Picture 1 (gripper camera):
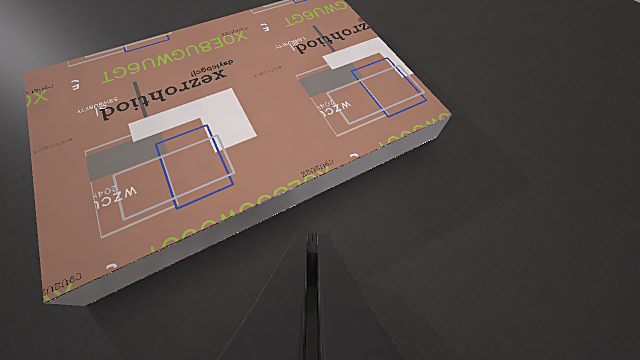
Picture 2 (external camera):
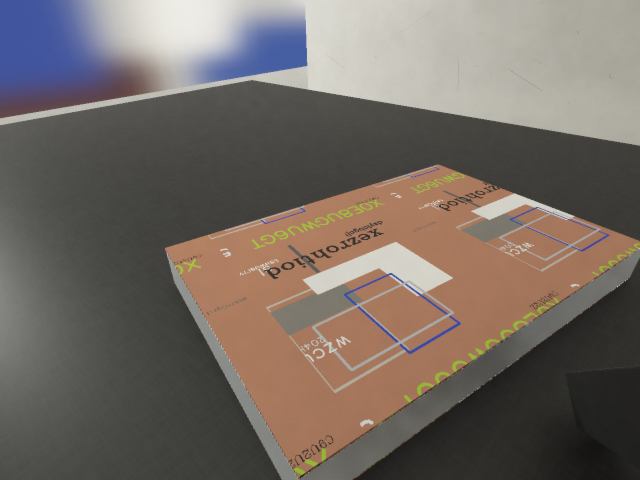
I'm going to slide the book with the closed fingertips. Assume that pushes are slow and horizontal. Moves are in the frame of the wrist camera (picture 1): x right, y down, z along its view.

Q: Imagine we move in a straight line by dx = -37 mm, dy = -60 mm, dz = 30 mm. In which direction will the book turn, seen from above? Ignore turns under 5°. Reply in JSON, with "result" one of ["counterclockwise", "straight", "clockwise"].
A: {"result": "straight"}
